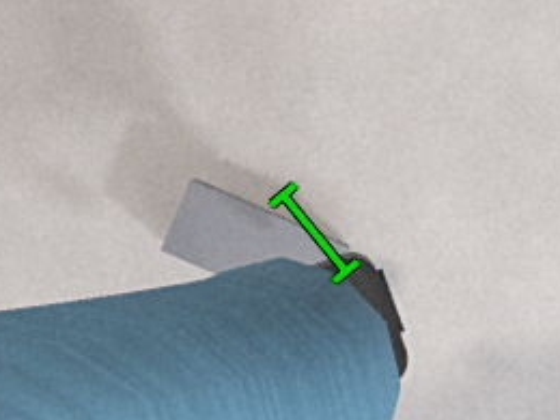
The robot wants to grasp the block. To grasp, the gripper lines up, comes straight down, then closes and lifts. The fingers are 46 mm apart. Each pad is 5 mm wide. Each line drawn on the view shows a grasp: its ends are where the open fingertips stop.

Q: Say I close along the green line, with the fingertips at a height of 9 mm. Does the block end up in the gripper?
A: No.
